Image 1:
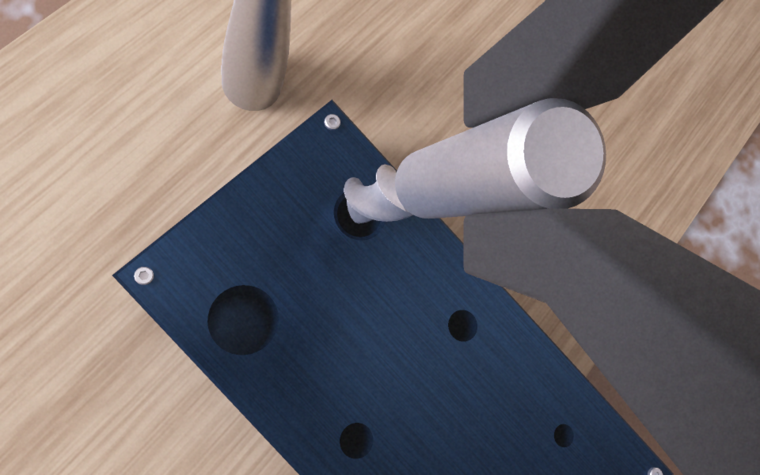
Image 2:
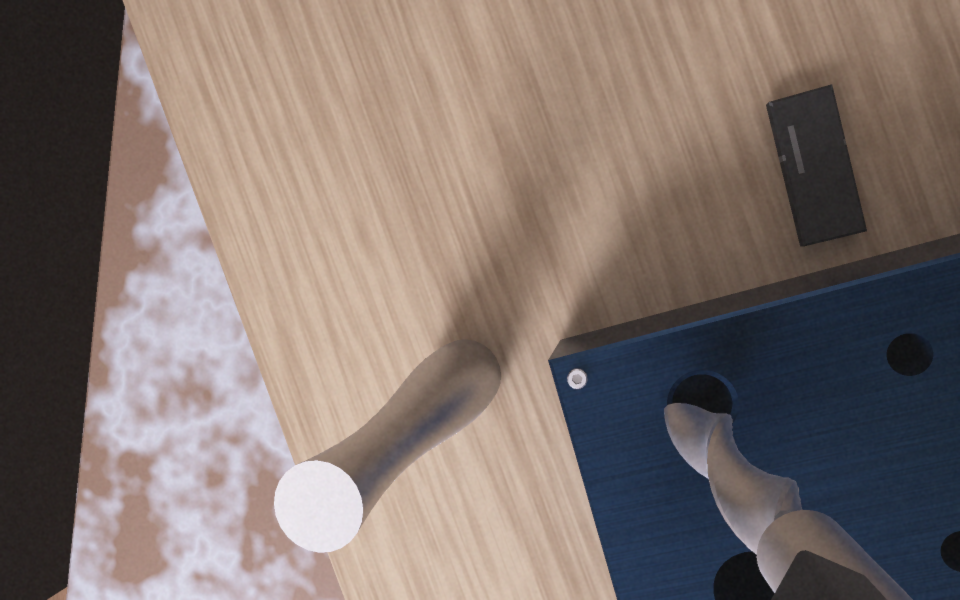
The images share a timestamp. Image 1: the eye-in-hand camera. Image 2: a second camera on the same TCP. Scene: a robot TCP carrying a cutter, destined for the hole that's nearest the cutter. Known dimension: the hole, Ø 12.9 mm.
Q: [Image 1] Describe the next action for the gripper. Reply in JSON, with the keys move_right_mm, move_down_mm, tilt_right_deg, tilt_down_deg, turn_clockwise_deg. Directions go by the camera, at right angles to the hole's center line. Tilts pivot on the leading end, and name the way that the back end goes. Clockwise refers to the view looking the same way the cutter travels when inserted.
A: {"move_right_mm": 2.7, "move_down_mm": 1.8, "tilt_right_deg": -1, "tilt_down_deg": -12, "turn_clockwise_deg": 0}
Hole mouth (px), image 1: [360, 213]
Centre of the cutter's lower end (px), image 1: [356, 200]
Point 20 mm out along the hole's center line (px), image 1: [378, 195]
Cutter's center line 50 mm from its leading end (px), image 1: [416, 186]
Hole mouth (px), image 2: [702, 404]
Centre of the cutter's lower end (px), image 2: [691, 418]
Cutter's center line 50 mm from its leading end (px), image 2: [783, 529]
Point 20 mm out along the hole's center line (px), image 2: [712, 426]
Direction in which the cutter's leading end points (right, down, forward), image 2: [0.00, -0.17, 0.99]
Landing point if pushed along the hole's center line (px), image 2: [688, 410]
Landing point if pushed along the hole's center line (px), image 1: [351, 207]
